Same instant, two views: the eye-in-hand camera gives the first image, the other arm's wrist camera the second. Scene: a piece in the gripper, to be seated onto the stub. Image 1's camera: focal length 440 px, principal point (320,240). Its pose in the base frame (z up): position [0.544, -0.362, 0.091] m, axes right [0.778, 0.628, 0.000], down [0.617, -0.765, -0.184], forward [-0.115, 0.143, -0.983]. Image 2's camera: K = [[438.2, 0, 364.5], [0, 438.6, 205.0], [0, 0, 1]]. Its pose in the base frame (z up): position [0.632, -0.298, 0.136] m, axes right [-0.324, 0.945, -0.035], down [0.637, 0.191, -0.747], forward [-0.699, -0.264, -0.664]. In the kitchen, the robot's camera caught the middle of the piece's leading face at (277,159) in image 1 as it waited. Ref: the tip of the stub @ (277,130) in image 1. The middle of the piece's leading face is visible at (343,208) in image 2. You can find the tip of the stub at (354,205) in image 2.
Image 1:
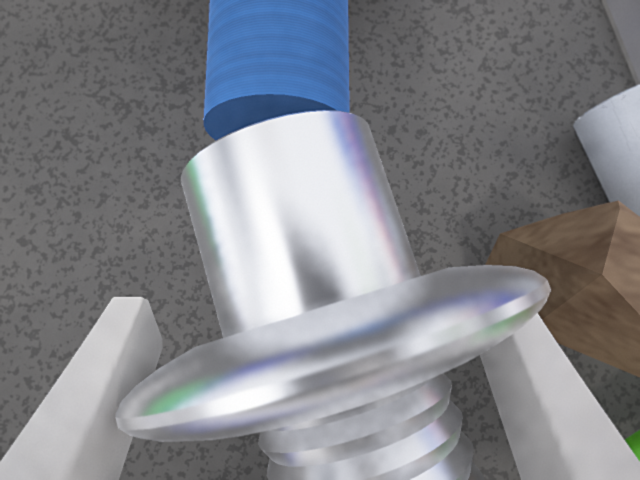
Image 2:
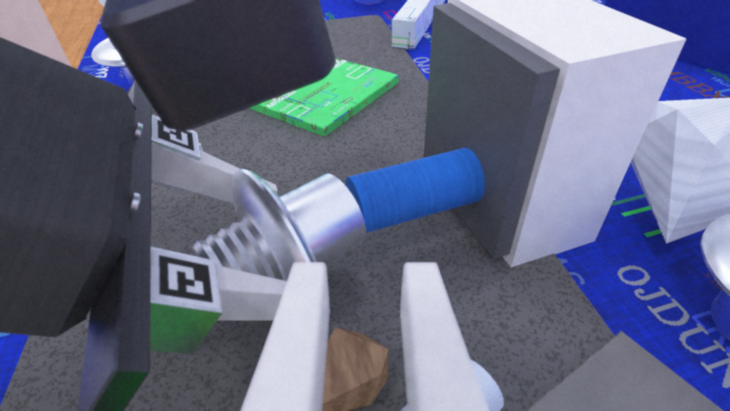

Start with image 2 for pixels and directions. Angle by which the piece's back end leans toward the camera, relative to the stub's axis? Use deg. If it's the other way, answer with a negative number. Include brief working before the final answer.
If it were straight, the piece would be seen about 79° from end-on
It's seen about 68° from end-on
Its back end leans 79 - 68 = 11° toward the camera, so its leading end points away from the camera
Answer: 11
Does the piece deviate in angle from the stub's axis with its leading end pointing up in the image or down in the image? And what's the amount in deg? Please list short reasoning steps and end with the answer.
Leading end at (343,208)
30 mm back along its center line: (270,248)
If it were straight, that would be at (261,230)
The difference has a component of 19.5 px down in the image
At about 2.92 px/mm, that's 19.5 / 2.92 = 6.7 mm
Its back end leans asin(6.7 / 30) = 13° that way, so its leading end points up in the image
Answer: Up, 13°
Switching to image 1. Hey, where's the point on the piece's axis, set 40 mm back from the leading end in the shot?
(361,431)
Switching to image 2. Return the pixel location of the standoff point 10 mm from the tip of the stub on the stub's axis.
(328,212)
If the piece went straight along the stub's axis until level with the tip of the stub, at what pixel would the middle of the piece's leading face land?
(354,205)
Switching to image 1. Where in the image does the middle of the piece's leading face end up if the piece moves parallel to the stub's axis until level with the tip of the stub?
(278,130)
